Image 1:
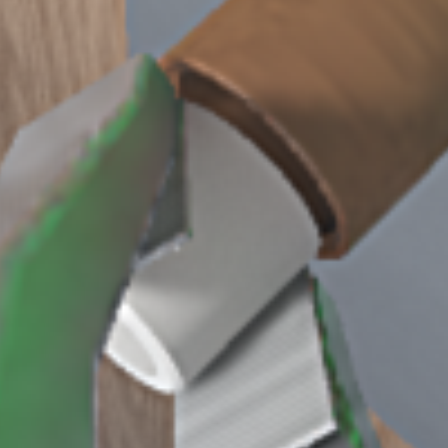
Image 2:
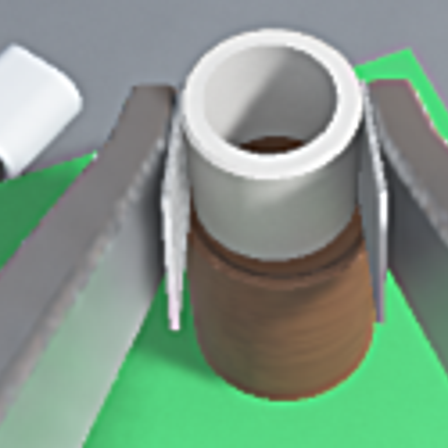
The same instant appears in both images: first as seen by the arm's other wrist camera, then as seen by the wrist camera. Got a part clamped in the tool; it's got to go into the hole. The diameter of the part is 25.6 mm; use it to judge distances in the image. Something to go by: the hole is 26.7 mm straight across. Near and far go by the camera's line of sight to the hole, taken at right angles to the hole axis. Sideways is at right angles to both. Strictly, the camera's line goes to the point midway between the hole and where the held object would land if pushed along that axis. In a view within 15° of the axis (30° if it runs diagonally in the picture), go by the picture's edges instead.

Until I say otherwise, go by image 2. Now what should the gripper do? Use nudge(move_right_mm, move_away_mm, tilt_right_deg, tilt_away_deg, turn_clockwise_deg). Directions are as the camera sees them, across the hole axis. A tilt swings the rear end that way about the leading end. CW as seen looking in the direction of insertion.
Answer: nudge(1.0, -0.1, 1, 1, 0)
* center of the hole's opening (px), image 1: [246, 162]
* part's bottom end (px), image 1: [239, 179]
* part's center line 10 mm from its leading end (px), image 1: [182, 235]
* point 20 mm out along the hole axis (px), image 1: [128, 272]
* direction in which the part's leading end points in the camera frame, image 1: [0.68, -0.59, 0.44]
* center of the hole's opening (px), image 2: [282, 194]
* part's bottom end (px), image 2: [275, 187]
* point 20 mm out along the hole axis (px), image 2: [280, 122]
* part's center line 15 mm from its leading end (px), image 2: [272, 134]
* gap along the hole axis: 2.1 mm
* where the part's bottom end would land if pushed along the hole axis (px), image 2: [275, 194]
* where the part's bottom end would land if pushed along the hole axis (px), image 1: [251, 168]
